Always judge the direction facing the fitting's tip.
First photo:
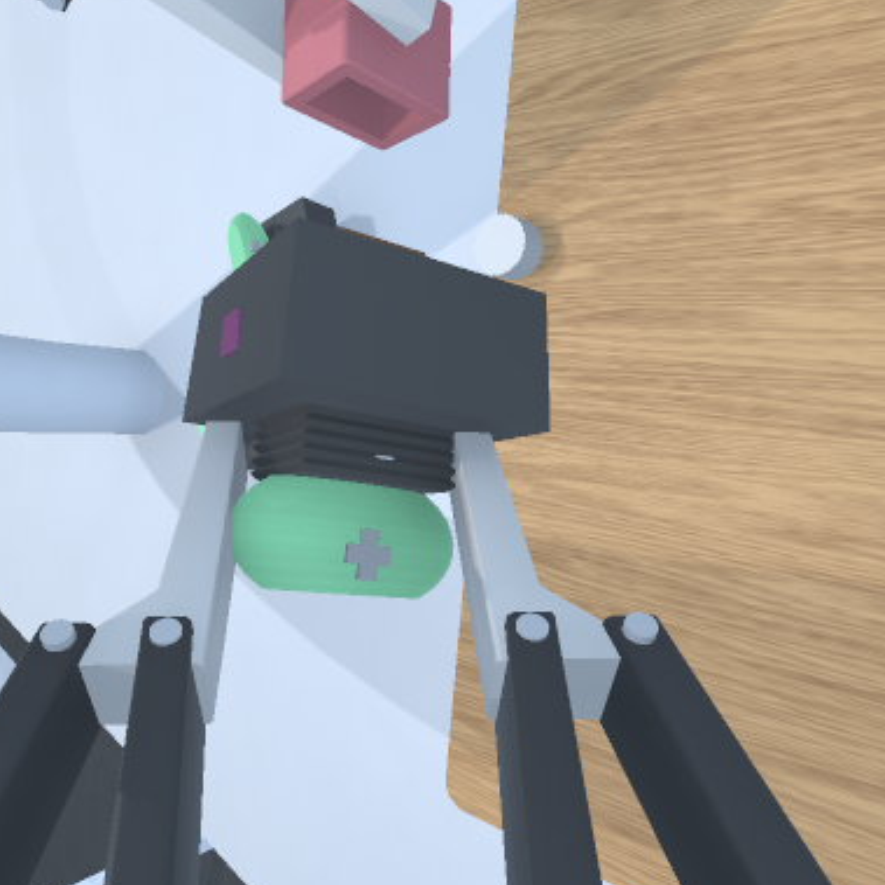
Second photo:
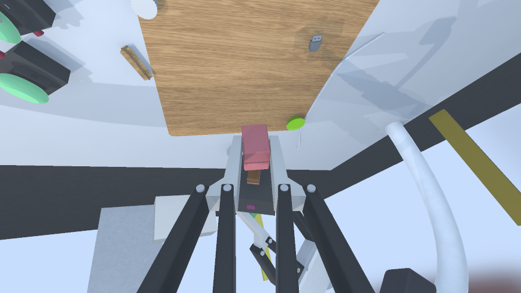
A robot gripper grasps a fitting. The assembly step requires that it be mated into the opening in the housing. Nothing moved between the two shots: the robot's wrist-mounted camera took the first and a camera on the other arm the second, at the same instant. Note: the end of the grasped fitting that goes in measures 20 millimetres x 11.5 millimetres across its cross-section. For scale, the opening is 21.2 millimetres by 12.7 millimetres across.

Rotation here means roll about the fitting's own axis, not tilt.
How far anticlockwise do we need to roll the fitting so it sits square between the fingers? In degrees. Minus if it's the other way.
-28.9
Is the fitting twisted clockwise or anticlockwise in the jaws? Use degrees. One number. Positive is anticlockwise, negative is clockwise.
28.9
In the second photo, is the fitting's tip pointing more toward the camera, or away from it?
Toward
